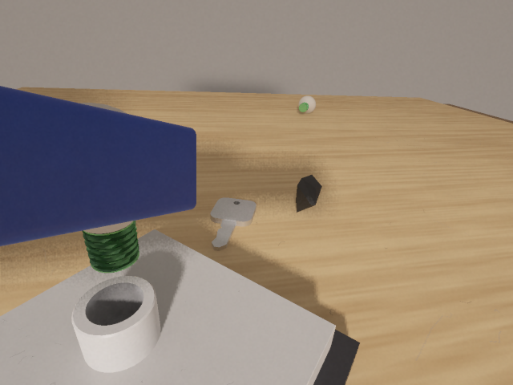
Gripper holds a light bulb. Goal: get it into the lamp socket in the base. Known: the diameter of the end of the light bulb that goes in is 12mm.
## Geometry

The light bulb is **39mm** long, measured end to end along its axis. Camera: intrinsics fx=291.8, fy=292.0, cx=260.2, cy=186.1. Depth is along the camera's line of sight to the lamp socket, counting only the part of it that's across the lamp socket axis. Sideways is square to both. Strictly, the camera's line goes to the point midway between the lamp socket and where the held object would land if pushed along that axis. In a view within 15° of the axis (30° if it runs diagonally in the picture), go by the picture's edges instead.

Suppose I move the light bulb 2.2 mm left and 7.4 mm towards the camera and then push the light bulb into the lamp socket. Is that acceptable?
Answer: Yes. It's already straight, so go ahead.

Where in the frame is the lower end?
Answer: (116, 258)

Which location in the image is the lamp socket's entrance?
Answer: (115, 302)

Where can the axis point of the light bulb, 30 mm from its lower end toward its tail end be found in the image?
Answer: (95, 148)

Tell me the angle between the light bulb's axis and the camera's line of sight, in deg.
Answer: 53°

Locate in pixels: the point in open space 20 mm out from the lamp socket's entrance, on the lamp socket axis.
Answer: (100, 237)

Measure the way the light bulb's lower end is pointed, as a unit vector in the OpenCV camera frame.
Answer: [-0.07, 0.90, 0.44]

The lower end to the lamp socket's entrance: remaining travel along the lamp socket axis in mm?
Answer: 7.6 mm

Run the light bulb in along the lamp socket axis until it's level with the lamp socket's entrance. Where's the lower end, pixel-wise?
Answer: (120, 280)

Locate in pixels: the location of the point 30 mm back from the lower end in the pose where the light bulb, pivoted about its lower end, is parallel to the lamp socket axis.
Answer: (92, 149)
